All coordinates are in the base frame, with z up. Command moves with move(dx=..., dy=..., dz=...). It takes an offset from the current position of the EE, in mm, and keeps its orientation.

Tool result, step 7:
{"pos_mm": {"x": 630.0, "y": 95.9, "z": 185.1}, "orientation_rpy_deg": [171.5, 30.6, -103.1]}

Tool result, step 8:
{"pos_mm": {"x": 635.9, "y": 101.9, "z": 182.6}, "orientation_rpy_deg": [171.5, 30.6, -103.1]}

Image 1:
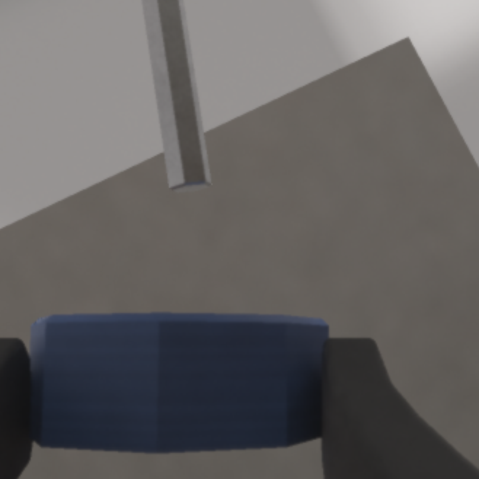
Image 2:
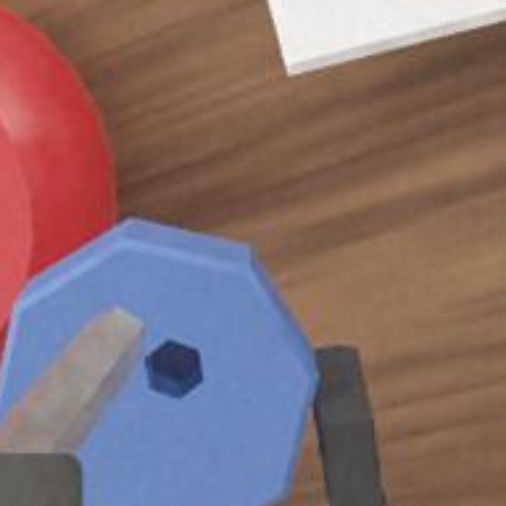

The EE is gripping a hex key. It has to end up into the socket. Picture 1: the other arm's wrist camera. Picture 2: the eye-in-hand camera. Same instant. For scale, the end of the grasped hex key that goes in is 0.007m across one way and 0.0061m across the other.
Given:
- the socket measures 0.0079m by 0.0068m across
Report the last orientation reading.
[171.5, 30.6, -103.1]

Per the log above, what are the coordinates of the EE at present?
{"x": 635.9, "y": 101.9, "z": 182.6}

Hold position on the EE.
move(dx=0.0, dy=0.0, dz=0.0)
